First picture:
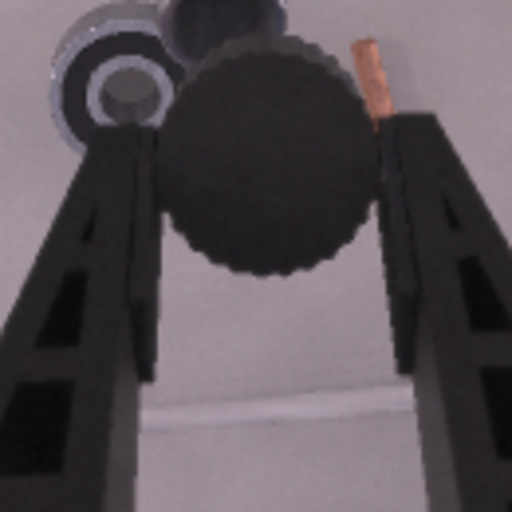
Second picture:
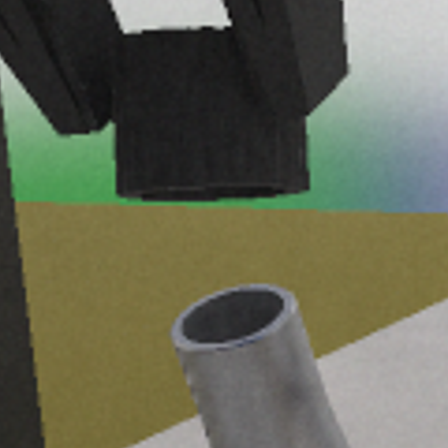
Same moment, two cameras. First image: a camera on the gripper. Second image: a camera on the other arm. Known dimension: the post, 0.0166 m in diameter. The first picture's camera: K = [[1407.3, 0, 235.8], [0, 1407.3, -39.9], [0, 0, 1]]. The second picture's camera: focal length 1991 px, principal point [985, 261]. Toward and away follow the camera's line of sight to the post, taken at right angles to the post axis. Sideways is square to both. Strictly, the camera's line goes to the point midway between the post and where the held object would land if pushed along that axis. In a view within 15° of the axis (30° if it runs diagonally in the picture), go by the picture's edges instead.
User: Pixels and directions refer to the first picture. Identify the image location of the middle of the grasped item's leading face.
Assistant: [267, 132]
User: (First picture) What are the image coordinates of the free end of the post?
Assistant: [223, 26]
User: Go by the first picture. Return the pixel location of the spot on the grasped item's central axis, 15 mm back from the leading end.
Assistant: [267, 156]
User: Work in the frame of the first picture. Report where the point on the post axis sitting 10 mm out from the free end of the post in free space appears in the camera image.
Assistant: [228, 77]
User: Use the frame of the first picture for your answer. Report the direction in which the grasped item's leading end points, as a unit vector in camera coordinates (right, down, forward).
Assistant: [0.03, -0.05, 1.00]
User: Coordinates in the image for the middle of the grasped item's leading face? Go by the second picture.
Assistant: [214, 193]
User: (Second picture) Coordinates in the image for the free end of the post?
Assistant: [232, 315]
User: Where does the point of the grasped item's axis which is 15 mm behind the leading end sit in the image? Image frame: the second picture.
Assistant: [209, 78]
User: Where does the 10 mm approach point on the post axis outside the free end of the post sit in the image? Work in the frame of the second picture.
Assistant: [211, 252]
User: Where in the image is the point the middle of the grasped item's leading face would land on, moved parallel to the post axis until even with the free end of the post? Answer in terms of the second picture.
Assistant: [257, 318]
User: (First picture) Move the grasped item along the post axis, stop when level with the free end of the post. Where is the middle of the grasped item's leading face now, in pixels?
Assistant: [254, 28]
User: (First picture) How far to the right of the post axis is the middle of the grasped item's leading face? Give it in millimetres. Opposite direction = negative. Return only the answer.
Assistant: 4
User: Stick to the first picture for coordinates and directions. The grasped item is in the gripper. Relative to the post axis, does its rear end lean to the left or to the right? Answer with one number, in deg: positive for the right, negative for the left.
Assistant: -2
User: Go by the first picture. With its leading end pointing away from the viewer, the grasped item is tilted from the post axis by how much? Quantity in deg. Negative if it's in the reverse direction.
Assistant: 33
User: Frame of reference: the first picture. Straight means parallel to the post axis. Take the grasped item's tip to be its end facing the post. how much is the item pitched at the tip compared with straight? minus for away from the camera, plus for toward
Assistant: -33°
